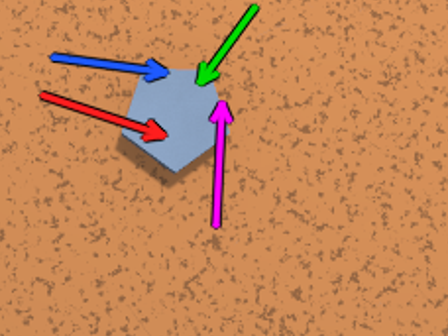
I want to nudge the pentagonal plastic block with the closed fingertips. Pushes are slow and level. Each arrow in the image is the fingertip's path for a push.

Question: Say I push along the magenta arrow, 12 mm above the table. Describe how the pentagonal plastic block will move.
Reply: It slides, and turns counterclockwise by about 35° (seen from above).
